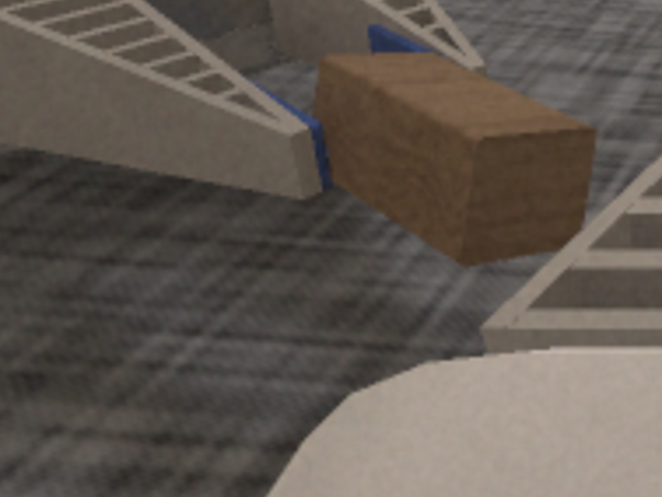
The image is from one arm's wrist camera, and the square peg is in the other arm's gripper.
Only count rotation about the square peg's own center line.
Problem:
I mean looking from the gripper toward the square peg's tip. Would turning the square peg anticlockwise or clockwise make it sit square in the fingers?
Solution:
Clockwise

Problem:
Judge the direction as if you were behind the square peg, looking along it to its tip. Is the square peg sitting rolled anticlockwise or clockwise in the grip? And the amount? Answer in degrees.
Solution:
Anticlockwise, 17°

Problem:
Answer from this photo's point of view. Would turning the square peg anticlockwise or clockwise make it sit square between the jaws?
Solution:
Anticlockwise

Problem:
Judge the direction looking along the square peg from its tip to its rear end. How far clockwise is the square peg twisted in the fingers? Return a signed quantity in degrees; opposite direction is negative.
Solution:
17
